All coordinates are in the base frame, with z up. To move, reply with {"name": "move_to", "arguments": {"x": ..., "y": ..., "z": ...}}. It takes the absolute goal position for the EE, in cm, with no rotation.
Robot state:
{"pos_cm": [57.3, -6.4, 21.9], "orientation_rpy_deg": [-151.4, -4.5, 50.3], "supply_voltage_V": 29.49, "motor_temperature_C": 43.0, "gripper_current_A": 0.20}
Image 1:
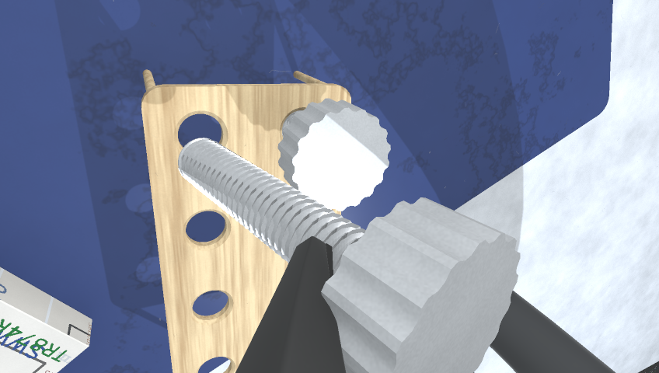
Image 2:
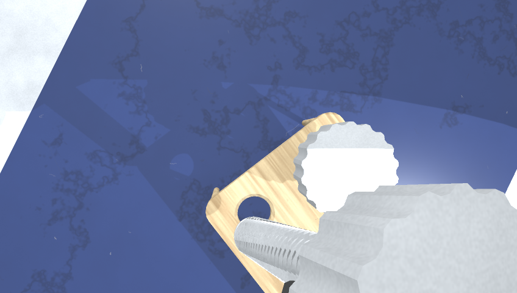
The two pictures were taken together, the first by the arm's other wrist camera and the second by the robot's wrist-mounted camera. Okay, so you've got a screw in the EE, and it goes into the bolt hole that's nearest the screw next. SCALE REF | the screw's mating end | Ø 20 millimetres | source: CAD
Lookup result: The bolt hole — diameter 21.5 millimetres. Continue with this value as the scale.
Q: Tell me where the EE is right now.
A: [57.3, -6.4, 21.9]

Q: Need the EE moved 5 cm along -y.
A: {"name": "move_to", "arguments": {"x": 57.3, "y": -11.4, "z": 21.9}}
